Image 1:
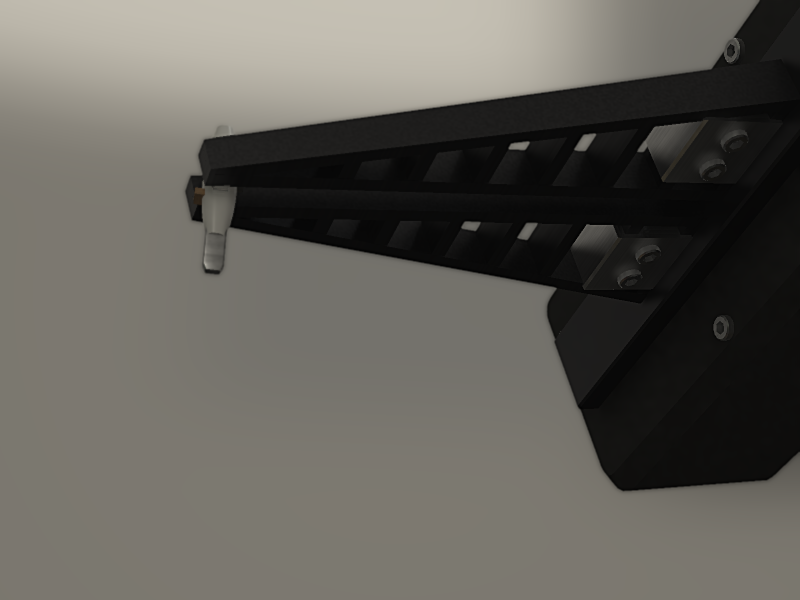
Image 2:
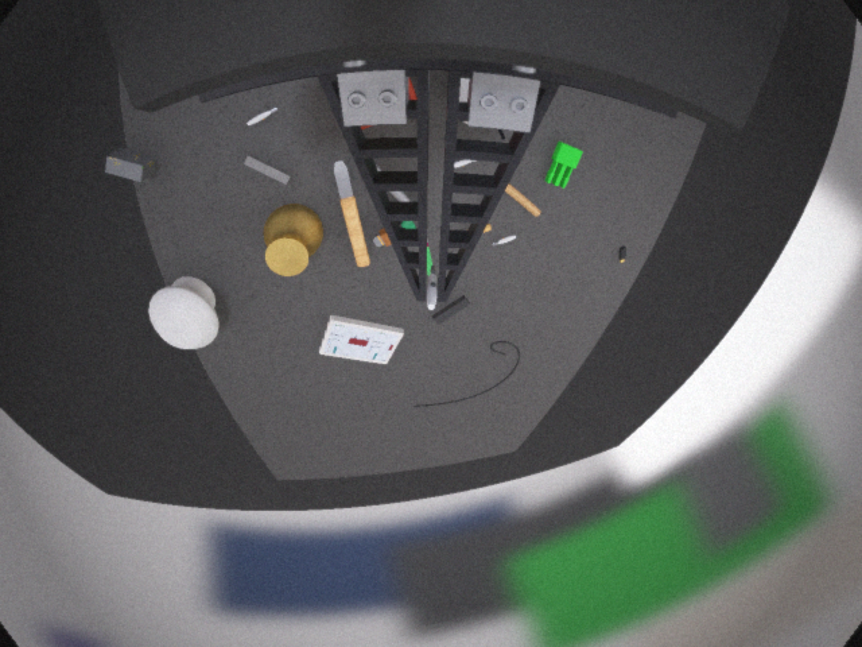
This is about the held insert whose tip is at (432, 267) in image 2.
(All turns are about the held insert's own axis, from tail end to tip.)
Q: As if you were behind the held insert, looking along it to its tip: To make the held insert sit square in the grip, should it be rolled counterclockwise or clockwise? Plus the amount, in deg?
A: 8° counterclockwise
